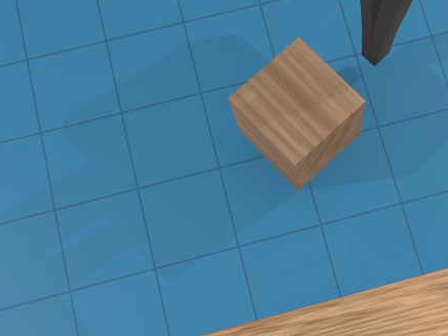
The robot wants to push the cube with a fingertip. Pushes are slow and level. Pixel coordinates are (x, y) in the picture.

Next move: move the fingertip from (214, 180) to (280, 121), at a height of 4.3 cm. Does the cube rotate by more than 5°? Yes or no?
No
